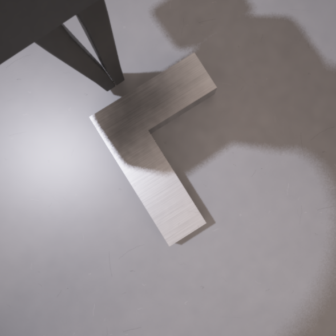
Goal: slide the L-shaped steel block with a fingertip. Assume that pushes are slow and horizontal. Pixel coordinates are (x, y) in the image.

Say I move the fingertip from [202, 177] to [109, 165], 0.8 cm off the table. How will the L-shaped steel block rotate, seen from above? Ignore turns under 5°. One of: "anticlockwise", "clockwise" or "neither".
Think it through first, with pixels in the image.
In the image, it goes mostly left.
The center of mass is at [156, 143].
The push's line passes below the center of mass.
Pushing left, below the center of mass, turns it clockwise.
Answer: clockwise
